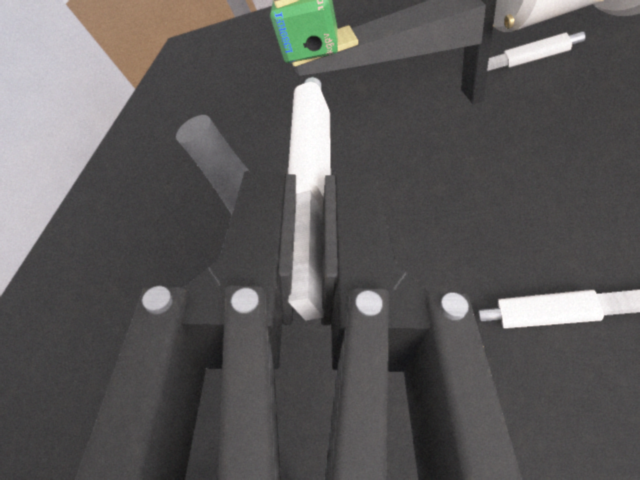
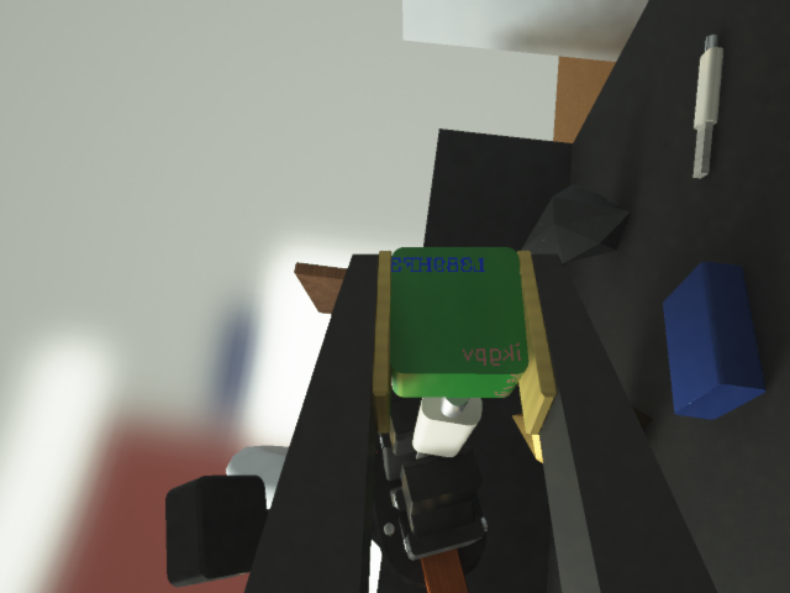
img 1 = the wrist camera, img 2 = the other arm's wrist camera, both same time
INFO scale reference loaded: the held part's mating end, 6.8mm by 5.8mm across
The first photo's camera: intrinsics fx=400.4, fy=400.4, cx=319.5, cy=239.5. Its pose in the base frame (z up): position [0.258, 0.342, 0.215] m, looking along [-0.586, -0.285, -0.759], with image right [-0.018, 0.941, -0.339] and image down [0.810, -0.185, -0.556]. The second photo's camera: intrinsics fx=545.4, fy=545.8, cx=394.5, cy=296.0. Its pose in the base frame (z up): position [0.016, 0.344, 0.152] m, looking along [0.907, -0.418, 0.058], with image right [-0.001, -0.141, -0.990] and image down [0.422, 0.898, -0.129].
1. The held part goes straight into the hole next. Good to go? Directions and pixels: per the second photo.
No. Turn the held part 8° clockwise, as seen from its back end. Then slide it straight in.
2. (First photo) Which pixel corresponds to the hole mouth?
[314, 43]
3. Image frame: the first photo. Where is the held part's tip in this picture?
[312, 85]
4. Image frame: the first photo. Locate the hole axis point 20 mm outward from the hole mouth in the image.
[312, 74]
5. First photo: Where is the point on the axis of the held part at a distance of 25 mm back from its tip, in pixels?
[311, 132]
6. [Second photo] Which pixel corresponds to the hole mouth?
[468, 356]
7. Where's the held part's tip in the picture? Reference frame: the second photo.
[457, 393]
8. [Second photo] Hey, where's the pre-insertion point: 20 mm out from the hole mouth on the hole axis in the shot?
[459, 386]
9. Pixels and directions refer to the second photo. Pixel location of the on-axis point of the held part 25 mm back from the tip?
[445, 419]
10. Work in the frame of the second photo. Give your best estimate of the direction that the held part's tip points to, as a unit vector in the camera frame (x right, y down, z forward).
[0.02, -0.44, -0.90]
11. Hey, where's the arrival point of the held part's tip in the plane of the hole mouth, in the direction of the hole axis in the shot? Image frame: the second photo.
[468, 356]
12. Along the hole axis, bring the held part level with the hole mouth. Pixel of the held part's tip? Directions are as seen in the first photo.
[314, 43]
